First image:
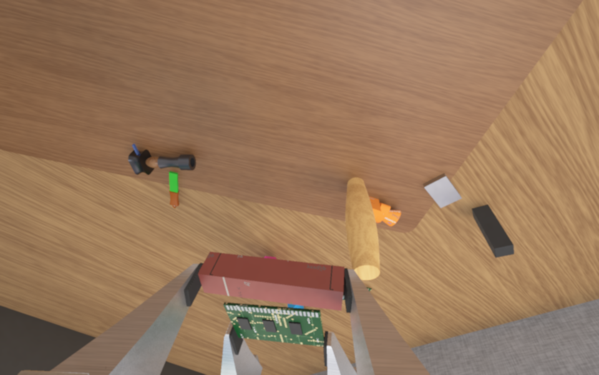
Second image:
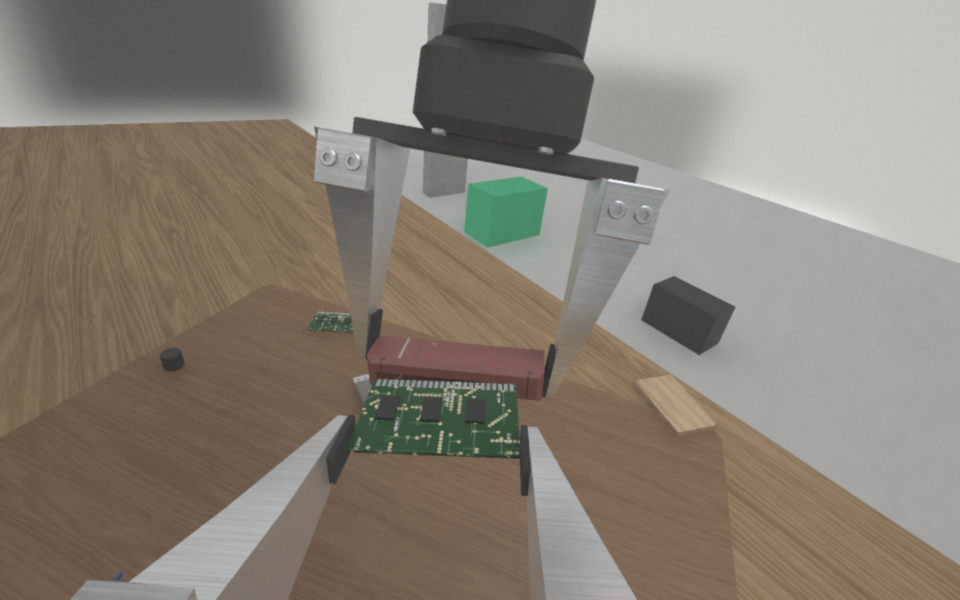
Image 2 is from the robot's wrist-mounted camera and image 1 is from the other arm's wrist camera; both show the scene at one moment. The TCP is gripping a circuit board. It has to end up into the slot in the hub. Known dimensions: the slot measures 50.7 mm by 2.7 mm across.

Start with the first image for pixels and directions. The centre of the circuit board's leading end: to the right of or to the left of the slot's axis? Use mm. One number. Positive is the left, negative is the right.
-0.5
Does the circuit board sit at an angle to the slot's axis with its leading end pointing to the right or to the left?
left
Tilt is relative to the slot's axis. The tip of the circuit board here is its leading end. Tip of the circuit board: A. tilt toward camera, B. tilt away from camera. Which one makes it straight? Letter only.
A
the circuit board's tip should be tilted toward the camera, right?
yes
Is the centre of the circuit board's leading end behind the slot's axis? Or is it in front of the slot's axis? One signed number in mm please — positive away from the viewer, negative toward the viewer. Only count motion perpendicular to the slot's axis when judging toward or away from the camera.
-5.3
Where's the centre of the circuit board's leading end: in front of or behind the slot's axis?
in front
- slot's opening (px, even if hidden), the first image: [266, 289]
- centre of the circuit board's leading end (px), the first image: [270, 307]
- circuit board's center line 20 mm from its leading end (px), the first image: [276, 328]
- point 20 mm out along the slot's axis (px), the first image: [269, 312]
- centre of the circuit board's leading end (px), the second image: [445, 382]
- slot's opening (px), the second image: [442, 381]
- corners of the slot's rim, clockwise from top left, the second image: [375, 371], [511, 384], [510, 390], [376, 377]
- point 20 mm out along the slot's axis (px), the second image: [430, 417]
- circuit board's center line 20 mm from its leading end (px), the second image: [438, 422]
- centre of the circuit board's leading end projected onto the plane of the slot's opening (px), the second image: [448, 371]
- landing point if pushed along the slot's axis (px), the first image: [268, 298]
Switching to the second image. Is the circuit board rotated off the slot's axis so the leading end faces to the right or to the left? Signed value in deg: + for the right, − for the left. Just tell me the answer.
-5
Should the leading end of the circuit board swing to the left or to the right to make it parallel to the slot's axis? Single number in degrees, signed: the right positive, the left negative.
+5
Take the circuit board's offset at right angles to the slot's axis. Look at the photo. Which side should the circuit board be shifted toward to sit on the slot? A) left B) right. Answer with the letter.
A
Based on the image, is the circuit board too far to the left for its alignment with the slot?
No
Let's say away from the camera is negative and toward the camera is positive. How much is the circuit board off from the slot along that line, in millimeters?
+5.2 mm
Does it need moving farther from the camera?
Yes.
